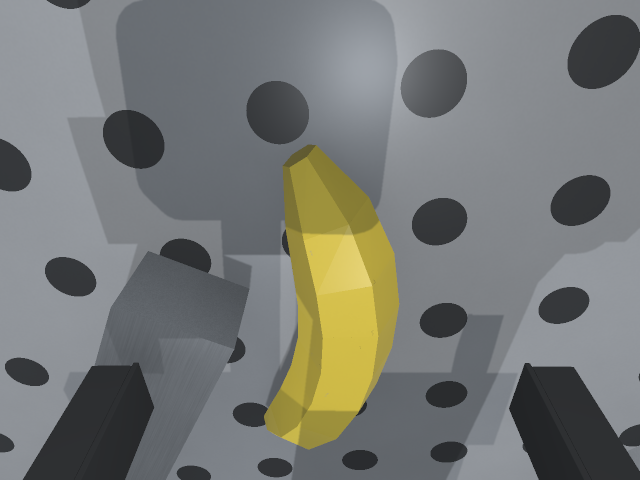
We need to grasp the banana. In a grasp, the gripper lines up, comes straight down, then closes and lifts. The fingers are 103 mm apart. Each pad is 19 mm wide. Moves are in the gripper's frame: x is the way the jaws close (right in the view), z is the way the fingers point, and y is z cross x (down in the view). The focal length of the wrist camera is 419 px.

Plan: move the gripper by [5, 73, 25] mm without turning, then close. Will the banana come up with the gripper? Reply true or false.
false
